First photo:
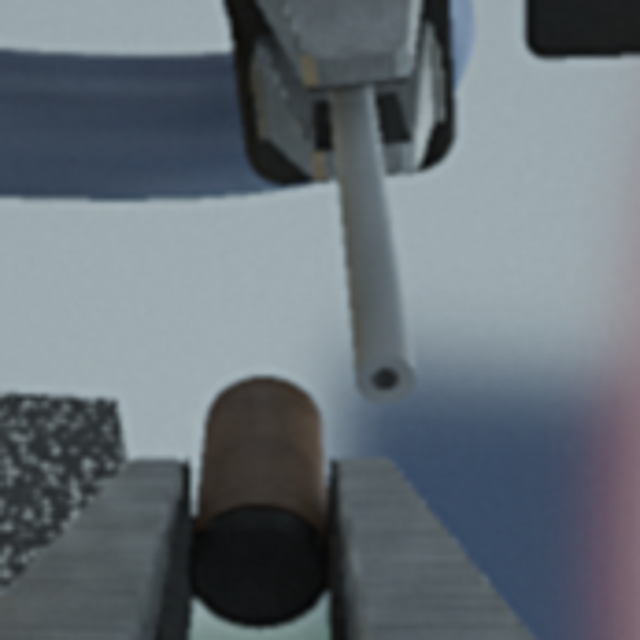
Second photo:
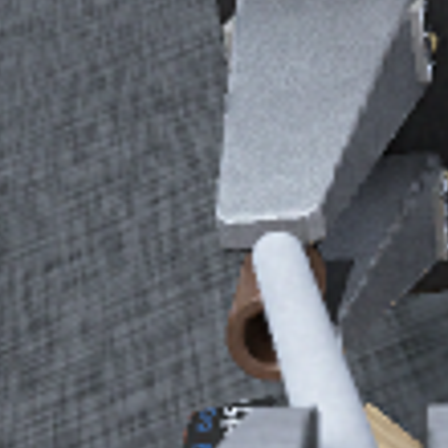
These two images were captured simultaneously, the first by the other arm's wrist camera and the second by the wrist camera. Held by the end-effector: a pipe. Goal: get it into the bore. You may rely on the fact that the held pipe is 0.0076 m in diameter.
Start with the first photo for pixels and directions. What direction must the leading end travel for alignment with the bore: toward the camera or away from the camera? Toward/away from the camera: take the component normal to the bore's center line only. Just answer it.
Away
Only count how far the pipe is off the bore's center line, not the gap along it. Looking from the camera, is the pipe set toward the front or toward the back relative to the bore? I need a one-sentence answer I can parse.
It is set toward the front.
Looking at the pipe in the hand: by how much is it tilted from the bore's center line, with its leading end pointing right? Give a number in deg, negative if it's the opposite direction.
0
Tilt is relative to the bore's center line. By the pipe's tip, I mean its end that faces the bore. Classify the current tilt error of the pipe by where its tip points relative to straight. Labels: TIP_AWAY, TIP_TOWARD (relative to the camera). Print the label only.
TIP_AWAY
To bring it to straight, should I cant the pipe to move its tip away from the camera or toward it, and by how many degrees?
Tip toward the camera, 9°
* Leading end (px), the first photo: (385, 379)
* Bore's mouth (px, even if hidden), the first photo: (263, 426)
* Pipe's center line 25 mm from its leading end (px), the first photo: (372, 273)
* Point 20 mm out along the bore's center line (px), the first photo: (266, 354)
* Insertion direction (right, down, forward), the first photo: [0.00, 0.50, -0.86]
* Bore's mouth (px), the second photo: (273, 339)
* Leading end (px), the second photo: (278, 256)
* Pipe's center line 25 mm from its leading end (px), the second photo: (298, 318)
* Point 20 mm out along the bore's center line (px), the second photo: (264, 395)
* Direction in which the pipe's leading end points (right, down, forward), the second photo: [-0.20, -0.37, 0.91]
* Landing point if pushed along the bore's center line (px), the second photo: (280, 244)
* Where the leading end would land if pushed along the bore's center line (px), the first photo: (388, 401)
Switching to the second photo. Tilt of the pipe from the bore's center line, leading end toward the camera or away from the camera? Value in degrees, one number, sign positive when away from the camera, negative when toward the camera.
2
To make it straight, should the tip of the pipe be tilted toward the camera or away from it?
The tip should be tilted 2° toward the camera.
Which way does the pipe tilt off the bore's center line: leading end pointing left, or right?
Left
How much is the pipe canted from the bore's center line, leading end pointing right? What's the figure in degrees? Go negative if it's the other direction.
-9
